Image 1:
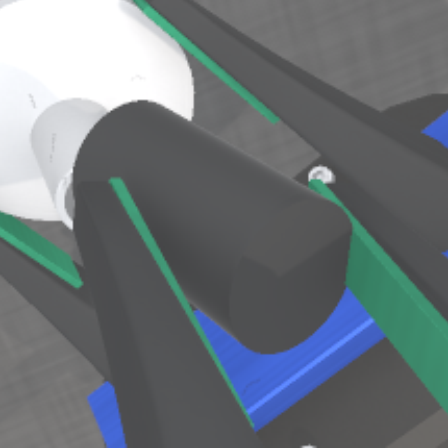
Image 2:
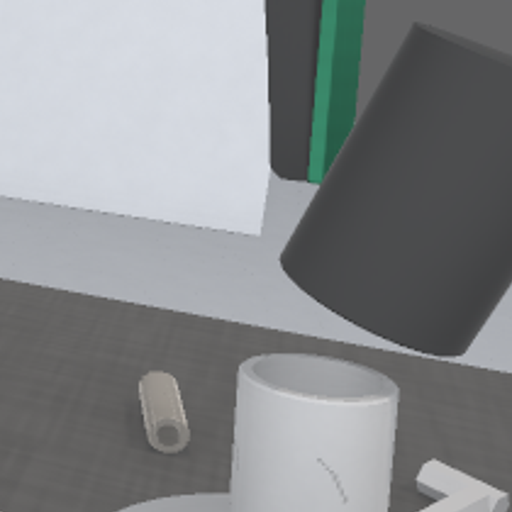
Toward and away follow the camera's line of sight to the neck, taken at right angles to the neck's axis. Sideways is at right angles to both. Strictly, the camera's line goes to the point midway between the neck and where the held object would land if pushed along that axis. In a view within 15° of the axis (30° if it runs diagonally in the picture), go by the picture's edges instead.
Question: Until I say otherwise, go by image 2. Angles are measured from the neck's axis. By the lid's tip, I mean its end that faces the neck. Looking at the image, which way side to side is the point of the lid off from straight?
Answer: Left

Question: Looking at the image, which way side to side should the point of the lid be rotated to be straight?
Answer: Right

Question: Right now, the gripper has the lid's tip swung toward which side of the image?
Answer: Left

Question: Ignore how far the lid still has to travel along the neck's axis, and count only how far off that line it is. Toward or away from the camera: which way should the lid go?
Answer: Toward the camera

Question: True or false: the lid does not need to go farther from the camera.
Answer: True

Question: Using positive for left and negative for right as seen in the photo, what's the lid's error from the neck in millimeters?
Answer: -3.9 mm

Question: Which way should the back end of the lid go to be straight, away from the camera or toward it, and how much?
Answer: Away from the camera, 3 degrees.

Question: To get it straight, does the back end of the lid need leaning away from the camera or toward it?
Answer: Away from the camera

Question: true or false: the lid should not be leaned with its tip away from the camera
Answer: true
